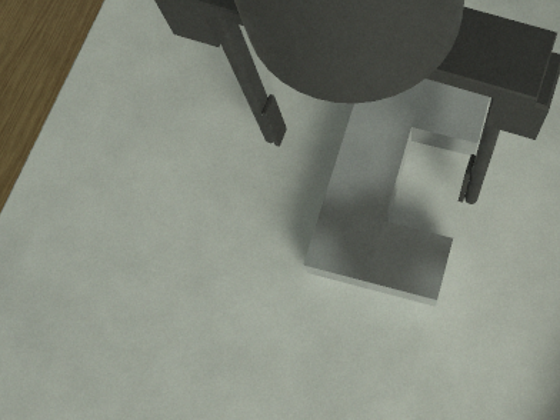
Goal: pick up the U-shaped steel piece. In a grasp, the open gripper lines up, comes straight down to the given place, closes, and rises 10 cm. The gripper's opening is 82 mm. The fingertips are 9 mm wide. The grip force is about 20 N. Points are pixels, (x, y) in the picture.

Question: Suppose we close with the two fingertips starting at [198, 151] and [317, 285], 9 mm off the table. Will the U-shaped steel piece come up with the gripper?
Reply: No
